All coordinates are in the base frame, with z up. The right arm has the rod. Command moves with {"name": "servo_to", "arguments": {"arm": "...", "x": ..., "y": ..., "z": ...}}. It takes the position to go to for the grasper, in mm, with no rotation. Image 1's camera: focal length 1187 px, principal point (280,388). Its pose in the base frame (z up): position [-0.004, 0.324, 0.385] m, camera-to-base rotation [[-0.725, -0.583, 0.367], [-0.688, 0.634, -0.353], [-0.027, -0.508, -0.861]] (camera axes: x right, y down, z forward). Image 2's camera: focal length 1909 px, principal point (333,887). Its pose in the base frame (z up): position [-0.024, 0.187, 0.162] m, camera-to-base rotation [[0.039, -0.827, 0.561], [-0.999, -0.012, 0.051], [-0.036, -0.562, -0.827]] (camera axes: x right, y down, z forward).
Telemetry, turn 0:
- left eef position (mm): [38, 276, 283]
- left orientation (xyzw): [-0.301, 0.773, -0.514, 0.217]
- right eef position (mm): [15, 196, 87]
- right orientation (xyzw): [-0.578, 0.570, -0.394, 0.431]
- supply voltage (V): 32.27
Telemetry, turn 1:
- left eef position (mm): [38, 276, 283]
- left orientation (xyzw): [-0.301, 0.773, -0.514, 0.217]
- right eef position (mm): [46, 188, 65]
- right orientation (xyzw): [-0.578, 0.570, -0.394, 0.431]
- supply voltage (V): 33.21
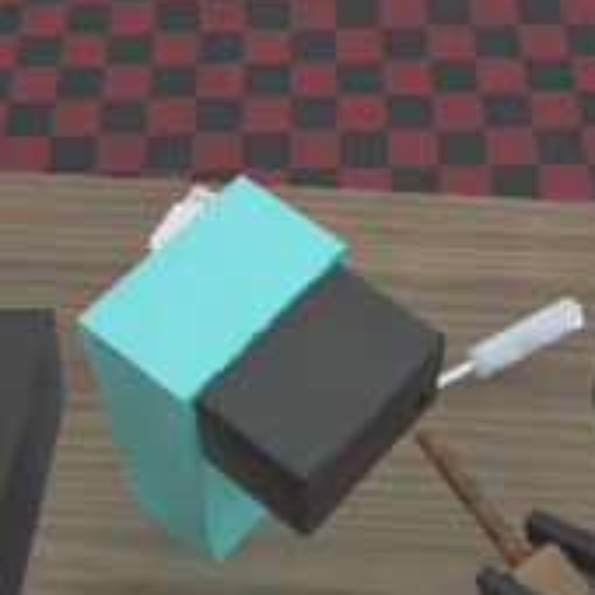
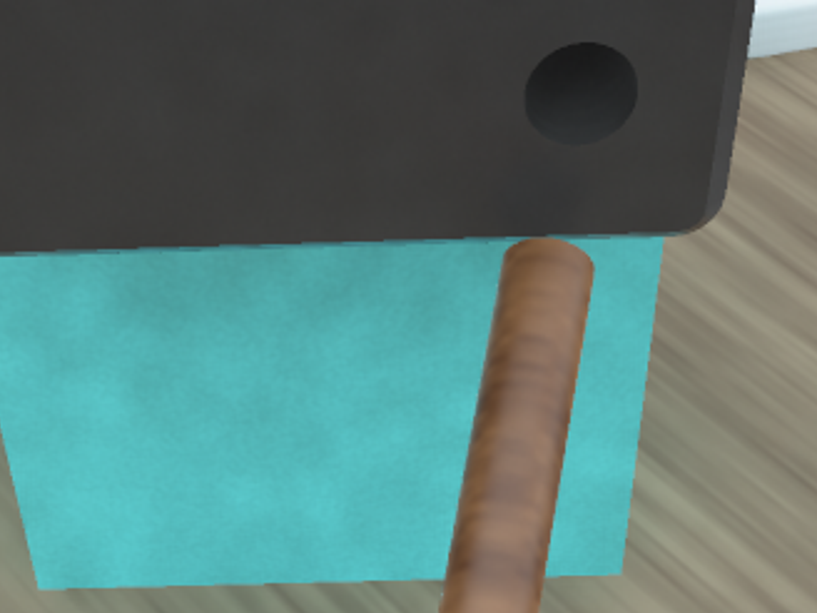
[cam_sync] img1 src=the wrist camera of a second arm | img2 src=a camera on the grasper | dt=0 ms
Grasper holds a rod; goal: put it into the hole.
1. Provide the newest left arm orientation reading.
[-0.301, 0.773, -0.514, 0.217]

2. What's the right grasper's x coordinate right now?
46 mm

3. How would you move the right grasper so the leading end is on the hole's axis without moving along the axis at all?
{"name": "servo_to", "arguments": {"arm": "right", "x": 46, "y": 186, "z": 76}}
